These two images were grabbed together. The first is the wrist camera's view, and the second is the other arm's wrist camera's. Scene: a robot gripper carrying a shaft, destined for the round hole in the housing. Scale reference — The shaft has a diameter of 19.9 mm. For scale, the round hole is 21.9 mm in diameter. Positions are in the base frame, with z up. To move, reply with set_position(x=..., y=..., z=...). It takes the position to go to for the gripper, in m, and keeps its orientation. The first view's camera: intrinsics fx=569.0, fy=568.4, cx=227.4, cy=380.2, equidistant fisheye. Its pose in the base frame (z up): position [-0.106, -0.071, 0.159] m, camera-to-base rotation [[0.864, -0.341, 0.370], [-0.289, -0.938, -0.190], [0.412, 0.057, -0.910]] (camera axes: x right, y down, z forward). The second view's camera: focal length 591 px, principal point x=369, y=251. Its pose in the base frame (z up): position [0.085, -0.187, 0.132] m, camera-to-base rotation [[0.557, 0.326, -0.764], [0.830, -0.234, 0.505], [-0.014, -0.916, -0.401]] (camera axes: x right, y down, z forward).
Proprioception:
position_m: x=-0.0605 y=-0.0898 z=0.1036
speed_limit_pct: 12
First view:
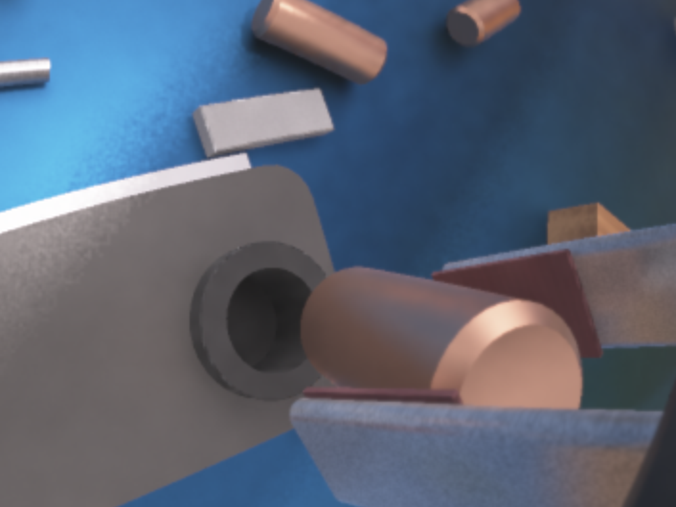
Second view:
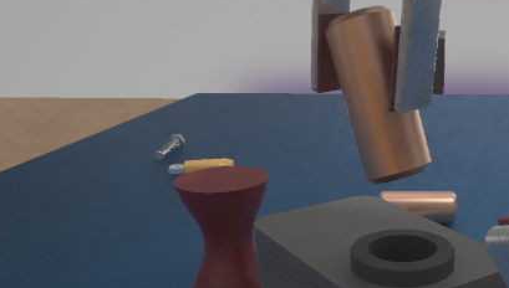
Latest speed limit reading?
12%
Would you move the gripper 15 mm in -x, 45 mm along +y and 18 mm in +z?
set_position(x=-0.0755, y=-0.0448, z=0.1216)
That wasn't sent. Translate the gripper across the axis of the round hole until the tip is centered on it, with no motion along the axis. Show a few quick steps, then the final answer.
Now at x=-0.0605 y=-0.0898 z=0.1036
Move by x=-0.0012 y=0.0020 z=0.0000
x: -0.0605 - 0.0012 = -0.0617
y: -0.0898 + 0.0020 = -0.0878
z: 0.1036 + 0.0000 = 0.1036
Answer: set_position(x=-0.0617, y=-0.0878, z=0.1036)
